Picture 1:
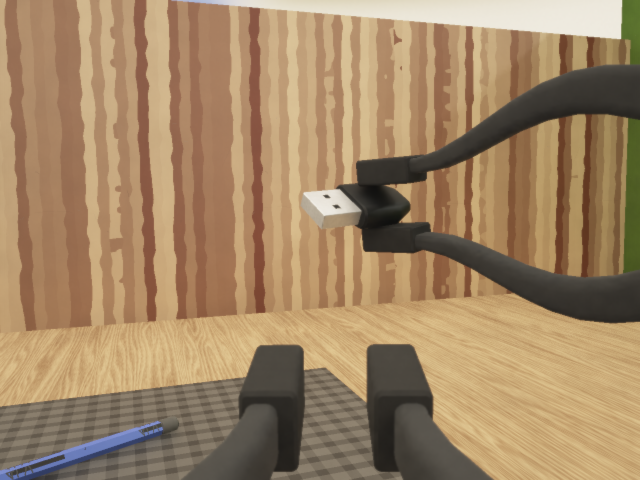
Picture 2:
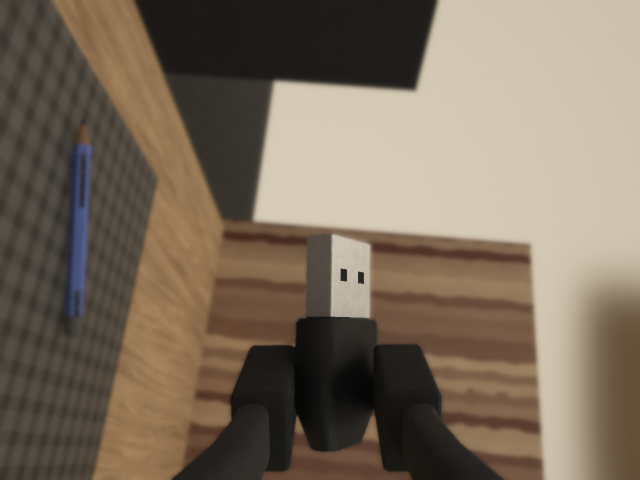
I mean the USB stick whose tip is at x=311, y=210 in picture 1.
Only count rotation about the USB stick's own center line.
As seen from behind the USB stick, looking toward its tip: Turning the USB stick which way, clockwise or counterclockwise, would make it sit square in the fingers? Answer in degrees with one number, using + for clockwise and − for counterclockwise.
31

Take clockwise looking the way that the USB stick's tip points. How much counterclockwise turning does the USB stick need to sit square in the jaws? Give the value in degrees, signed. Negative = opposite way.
-31

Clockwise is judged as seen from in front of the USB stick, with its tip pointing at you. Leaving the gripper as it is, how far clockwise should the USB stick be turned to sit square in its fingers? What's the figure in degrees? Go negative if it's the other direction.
-31

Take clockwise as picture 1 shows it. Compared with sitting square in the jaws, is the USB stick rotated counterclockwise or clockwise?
clockwise
